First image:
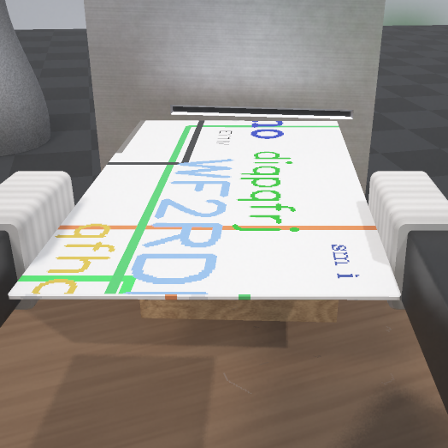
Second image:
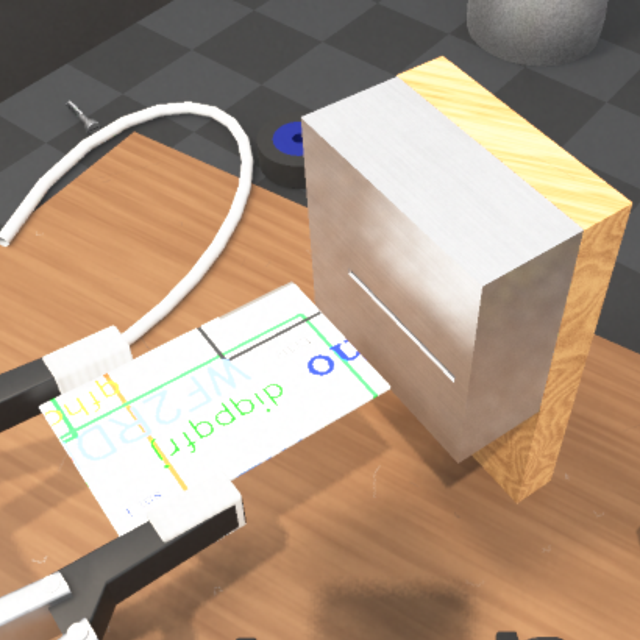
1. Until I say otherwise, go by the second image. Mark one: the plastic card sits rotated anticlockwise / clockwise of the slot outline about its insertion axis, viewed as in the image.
anticlockwise
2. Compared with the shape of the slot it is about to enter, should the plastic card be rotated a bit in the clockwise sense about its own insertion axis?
Yes
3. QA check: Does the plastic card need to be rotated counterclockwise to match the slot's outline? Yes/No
No
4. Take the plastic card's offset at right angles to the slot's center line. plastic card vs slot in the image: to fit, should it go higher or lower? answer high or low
low
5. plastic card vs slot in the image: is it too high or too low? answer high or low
high
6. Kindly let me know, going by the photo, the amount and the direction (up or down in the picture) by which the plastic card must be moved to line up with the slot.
Down, 6.2 mm
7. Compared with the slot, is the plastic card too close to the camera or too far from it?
Too far
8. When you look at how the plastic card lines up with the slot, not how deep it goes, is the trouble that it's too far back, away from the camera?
Yes
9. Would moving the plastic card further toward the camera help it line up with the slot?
Yes
